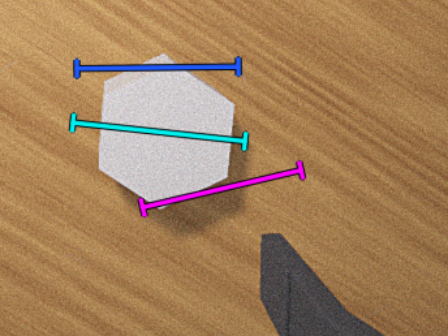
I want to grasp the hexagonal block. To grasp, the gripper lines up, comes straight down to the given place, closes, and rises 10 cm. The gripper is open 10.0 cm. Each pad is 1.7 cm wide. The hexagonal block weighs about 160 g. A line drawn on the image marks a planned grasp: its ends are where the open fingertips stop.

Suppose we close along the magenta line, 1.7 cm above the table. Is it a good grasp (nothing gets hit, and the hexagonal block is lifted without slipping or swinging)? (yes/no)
no
